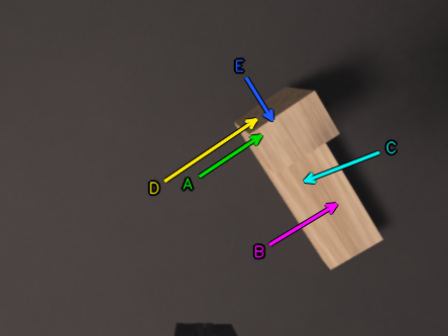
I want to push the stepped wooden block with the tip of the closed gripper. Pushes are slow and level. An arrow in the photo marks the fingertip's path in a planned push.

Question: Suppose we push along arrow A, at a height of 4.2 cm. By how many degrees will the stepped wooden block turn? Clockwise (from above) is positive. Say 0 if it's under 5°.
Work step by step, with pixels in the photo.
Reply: The push goes from [200, 176] to [260, 136].
In the photo, it goes mostly right.
The center of mass is at [300, 164]. Projected to the push's height, it's at [316, 175].
The push's line passes above the center of mass.
Pushing right, above the center of mass, turns it clockwise.
Answer: 13
